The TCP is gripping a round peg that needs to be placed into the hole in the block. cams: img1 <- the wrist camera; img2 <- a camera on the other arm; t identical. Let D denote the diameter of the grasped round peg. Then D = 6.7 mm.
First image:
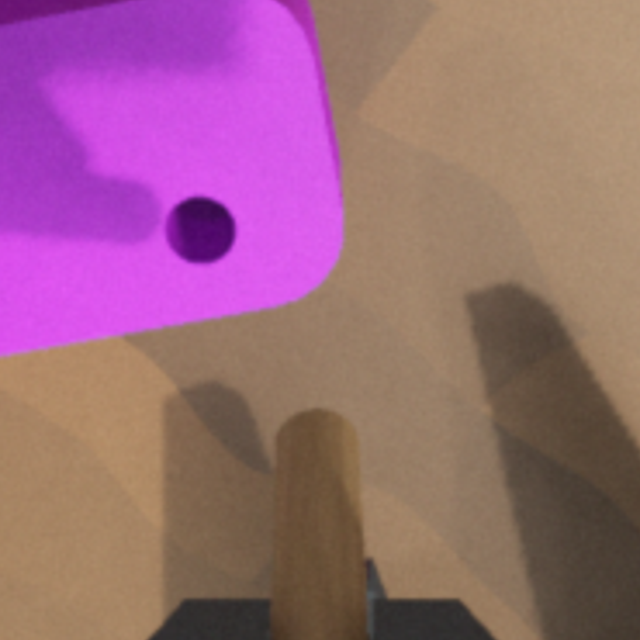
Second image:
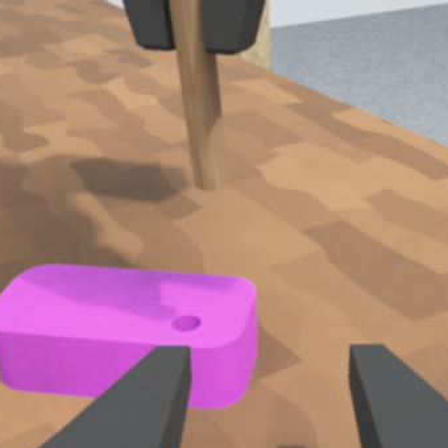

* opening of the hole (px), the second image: [186, 323]
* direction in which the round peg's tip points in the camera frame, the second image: [0.05, 0.76, 0.65]
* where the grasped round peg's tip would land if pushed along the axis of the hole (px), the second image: [222, 342]
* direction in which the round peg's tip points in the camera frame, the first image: [-0.01, -0.57, 0.82]
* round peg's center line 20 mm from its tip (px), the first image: [319, 598]
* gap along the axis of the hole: 38.5 mm
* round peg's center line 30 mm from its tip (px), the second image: [192, 20]
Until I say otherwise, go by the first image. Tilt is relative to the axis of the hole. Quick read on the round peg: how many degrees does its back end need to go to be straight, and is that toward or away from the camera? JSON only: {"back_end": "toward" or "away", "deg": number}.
{"back_end": "toward", "deg": 7}
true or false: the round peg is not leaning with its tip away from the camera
true
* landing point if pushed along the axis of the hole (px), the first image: [315, 273]
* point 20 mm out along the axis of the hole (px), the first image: [188, 307]
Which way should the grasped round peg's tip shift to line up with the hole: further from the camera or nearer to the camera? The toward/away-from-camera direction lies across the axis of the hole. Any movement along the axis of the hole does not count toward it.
nearer
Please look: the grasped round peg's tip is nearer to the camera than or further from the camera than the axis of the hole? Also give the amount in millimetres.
further, 3.5 mm
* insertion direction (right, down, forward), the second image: [0.02, 0.83, 0.56]
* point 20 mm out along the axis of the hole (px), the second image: [178, 247]
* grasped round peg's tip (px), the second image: [211, 182]
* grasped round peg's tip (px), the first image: [316, 444]
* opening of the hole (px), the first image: [200, 230]
